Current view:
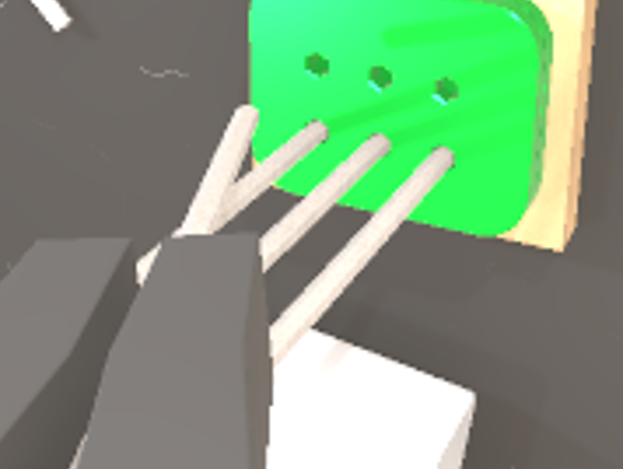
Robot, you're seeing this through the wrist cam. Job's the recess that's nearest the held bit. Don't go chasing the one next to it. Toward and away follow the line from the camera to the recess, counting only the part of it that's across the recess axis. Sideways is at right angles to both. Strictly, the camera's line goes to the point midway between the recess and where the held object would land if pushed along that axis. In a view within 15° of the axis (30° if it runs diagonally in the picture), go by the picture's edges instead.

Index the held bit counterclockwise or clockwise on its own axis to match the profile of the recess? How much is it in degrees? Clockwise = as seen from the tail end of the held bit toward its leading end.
Unclear from this view: somewhere between 29.0° clockwise and 15.0° counterclockwise. I'd look again from closer, or from another side.

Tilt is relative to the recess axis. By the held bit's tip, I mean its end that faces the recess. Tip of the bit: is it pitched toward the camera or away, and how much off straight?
Away, 14.7°

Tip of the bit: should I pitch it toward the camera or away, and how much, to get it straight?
Toward, 14.7°

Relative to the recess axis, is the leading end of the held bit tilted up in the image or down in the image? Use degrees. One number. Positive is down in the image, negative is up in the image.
-14.3

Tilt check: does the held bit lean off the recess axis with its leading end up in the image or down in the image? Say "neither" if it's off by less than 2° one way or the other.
up
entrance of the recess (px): (316, 65)
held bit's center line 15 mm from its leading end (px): (225, 165)
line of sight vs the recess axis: 35.0°
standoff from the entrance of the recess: 21.0 mm
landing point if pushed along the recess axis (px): (316, 65)
